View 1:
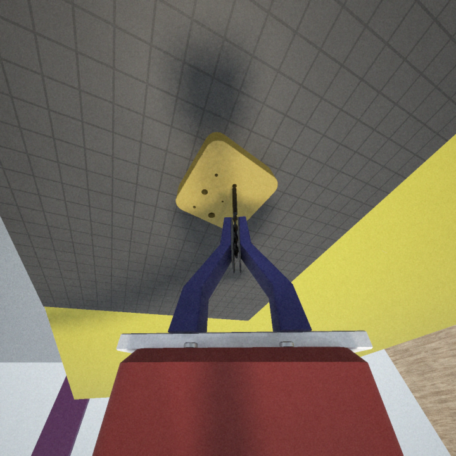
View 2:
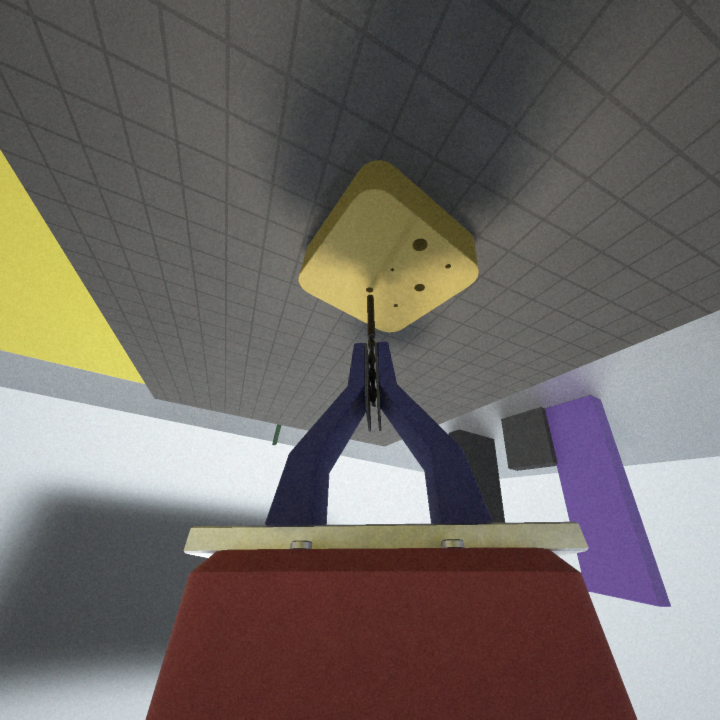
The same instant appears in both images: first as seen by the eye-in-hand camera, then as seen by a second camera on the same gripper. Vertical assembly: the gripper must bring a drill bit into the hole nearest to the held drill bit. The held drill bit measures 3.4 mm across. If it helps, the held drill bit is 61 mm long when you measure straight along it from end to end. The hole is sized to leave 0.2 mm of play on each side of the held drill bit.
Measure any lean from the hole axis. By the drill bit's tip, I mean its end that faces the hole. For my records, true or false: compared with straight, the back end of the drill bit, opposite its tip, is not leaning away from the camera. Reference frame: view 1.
False

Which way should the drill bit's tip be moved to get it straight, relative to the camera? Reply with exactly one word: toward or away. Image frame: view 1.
away

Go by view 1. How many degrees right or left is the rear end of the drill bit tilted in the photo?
7° left.
